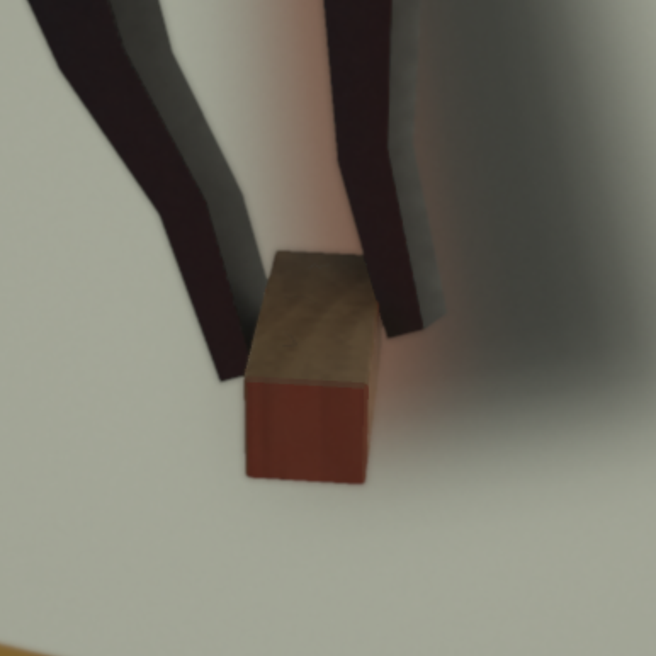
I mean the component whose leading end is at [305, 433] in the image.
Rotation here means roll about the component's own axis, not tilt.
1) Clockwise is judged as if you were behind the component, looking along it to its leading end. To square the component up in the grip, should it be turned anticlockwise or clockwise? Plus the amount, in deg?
21° clockwise
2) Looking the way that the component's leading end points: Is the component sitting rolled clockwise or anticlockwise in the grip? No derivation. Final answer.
anticlockwise
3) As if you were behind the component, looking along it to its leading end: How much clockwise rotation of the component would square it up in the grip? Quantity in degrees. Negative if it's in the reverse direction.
21
